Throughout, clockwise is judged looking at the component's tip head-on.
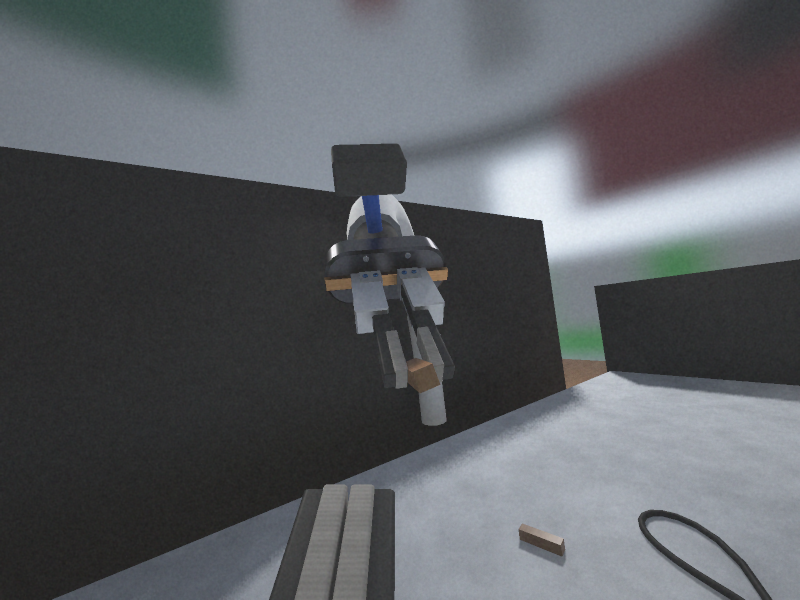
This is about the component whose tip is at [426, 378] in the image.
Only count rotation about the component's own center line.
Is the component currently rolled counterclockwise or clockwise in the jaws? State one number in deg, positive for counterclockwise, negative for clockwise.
+14
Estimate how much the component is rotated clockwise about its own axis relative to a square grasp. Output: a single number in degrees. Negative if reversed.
-14
